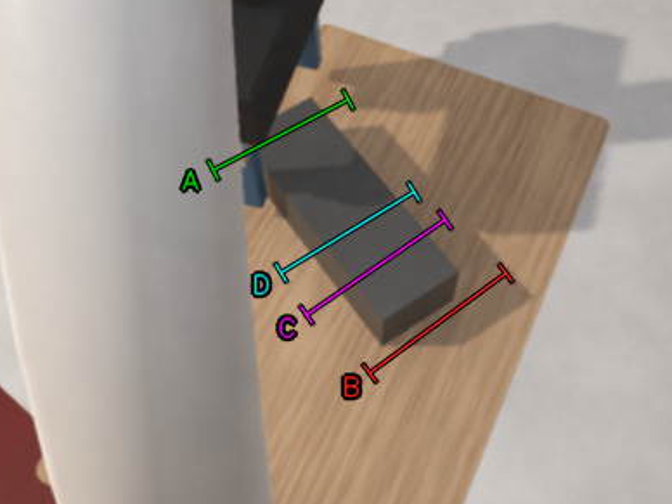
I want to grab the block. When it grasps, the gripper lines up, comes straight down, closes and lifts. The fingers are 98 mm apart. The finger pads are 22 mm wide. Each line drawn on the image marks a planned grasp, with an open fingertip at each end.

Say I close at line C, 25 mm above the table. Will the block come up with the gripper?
Yes
